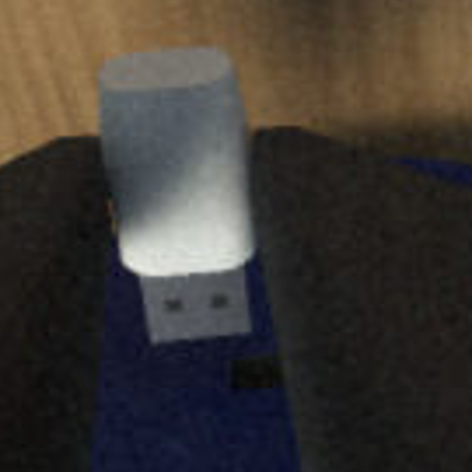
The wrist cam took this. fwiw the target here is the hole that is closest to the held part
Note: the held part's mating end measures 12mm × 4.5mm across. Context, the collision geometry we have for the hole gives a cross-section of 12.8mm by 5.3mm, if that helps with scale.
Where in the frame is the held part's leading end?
(201, 326)
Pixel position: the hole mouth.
(281, 369)
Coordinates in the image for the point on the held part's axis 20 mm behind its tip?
(182, 194)
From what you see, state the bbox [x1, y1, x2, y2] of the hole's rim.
[228, 347, 335, 391]
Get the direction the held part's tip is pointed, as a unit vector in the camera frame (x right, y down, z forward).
[0.10, 0.90, 0.42]
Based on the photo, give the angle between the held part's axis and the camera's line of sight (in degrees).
47.1
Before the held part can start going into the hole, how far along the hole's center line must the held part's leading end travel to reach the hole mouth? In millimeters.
8.8 mm
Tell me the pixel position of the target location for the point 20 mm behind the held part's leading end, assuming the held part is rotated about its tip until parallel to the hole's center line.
(182, 206)
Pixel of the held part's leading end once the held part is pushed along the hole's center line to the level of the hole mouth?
(208, 371)
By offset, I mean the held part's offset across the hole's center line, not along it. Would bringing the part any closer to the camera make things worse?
No
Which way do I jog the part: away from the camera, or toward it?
toward
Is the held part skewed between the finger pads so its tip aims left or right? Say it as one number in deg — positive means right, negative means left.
4.1
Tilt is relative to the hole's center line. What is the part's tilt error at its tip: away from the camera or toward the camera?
The tip is off by 5.8° toward the camera.
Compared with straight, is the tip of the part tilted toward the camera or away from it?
The tip is tilted 5.8° toward the camera.
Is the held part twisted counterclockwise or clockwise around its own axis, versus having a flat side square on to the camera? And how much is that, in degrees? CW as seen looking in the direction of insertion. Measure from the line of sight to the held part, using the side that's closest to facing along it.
3.6 deg clockwise
